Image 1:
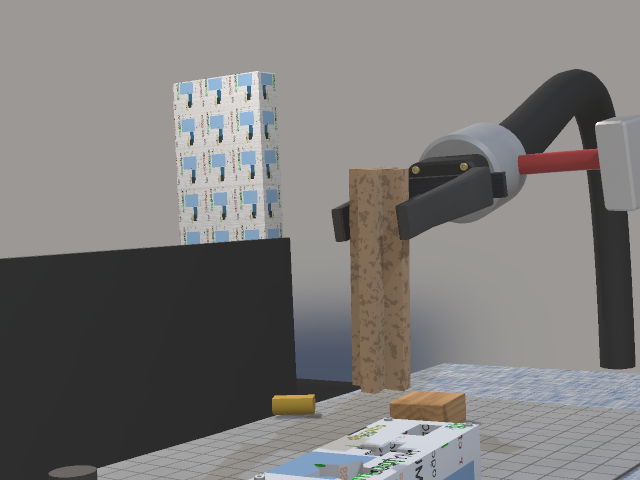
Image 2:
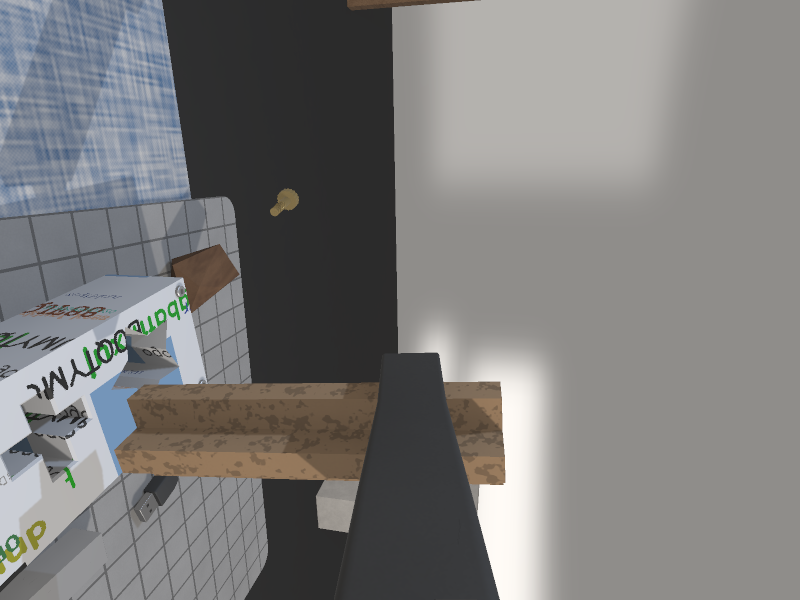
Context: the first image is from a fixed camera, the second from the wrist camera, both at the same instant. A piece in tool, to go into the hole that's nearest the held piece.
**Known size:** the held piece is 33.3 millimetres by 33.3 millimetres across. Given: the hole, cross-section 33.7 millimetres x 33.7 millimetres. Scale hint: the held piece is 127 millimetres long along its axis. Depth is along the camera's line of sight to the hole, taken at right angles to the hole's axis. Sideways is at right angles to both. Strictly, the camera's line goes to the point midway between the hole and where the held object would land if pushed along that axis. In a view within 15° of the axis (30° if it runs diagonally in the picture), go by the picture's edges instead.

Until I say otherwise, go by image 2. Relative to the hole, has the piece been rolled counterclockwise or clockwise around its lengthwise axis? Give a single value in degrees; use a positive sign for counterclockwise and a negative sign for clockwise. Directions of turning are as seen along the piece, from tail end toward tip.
-1

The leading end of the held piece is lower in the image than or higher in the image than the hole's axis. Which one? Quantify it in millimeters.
Higher, 5.8 mm

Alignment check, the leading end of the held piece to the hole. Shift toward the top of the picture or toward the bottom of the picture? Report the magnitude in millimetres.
Down, 5.8 mm

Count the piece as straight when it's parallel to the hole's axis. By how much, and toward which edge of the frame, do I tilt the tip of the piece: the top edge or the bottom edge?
5° toward the top edge

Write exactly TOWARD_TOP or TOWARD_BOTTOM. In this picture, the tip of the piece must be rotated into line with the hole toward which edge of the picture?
TOWARD_TOP

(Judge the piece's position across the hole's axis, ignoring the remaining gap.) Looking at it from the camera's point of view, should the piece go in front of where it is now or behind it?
front

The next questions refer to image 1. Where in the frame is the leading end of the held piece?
(381, 386)

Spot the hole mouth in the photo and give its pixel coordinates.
(385, 448)

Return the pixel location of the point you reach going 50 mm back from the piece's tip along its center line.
(380, 301)

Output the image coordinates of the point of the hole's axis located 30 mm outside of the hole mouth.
(383, 398)

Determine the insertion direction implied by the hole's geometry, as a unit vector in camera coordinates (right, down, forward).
[0.04, 1.00, 0.02]

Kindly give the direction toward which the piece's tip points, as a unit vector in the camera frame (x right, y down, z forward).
[0.02, 0.99, 0.11]

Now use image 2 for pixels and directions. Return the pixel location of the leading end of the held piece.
(149, 430)

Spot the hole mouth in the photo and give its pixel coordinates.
(51, 434)

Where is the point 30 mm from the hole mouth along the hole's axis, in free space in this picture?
(119, 443)

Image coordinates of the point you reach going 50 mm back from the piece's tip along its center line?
(277, 431)

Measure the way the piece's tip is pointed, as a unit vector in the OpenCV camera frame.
[-0.99, 0.04, 0.17]

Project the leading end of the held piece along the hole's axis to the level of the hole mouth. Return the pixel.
(62, 420)

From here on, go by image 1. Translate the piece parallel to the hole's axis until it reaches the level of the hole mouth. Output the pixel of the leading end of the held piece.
(384, 451)
